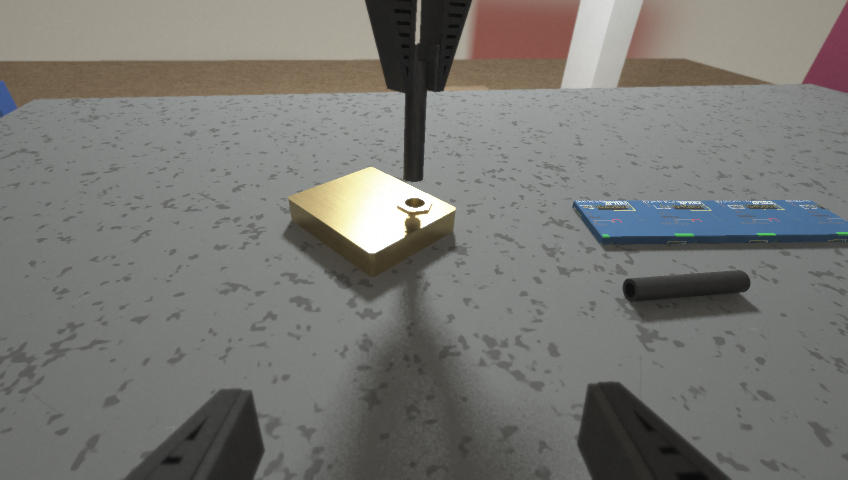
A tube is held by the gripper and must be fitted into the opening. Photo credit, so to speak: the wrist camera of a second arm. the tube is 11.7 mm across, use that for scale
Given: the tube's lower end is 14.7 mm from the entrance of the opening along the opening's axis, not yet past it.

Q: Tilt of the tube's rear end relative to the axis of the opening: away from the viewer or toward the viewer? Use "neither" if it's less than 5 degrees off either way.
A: away

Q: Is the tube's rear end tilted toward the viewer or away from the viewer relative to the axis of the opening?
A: away

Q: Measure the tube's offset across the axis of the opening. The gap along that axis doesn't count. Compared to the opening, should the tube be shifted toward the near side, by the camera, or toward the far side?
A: Toward the near side, 2 mm.

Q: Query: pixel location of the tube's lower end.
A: [413, 178]

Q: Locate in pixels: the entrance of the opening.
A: [414, 202]

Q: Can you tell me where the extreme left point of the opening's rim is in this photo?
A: [404, 202]

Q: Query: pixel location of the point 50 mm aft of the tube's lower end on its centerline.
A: [416, 87]

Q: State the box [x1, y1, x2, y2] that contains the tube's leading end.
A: [403, 175, 423, 181]

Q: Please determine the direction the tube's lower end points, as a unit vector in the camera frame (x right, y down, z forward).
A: [-0.04, 0.90, 0.44]

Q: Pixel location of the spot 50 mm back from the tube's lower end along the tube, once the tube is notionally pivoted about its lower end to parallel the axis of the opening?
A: [416, 90]

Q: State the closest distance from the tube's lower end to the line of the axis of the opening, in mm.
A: 3 mm
